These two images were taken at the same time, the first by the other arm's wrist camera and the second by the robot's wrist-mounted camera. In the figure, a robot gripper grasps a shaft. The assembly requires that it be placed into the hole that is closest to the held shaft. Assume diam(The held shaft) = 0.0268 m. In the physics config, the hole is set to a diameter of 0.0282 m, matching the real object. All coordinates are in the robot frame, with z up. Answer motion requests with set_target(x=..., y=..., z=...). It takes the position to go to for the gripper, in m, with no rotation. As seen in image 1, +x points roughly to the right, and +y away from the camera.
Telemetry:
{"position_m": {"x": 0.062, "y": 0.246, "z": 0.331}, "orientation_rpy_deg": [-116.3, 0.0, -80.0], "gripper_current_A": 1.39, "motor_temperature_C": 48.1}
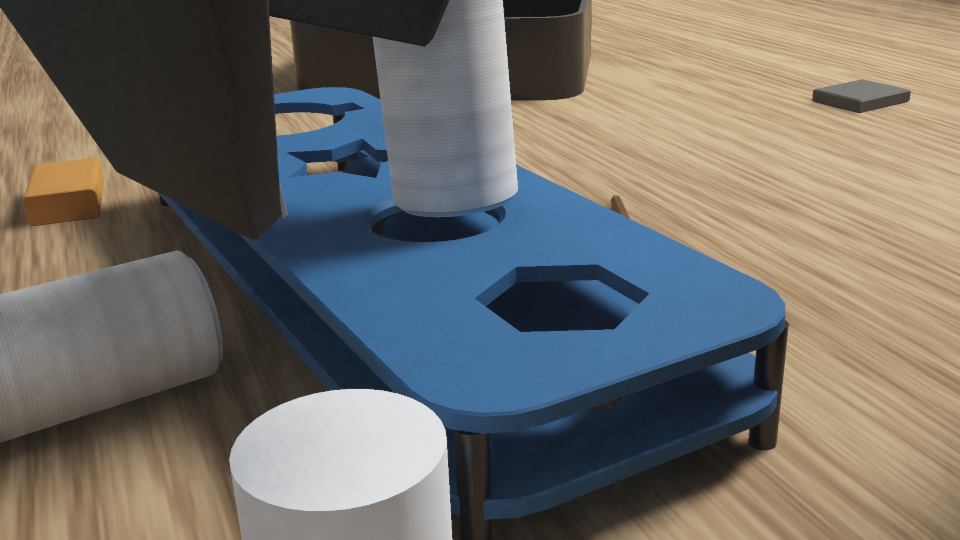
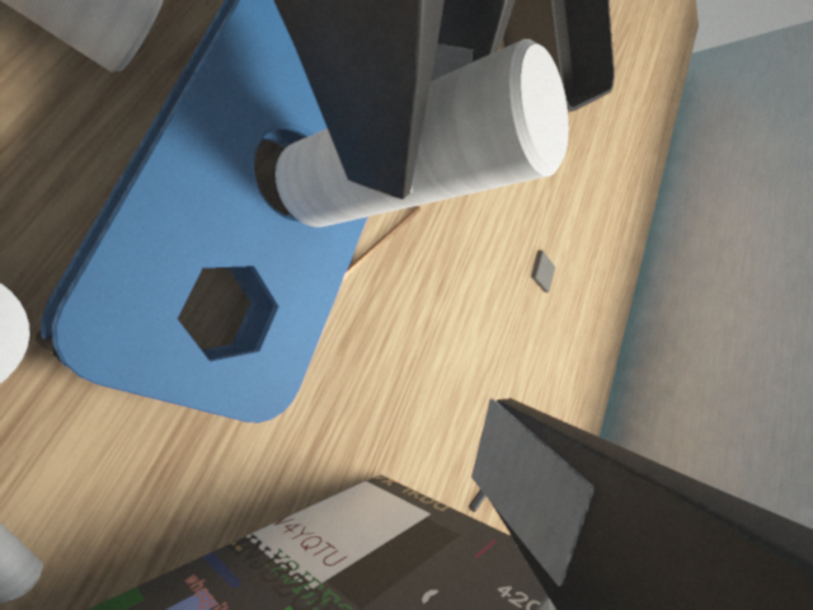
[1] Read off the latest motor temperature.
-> 48.1 C
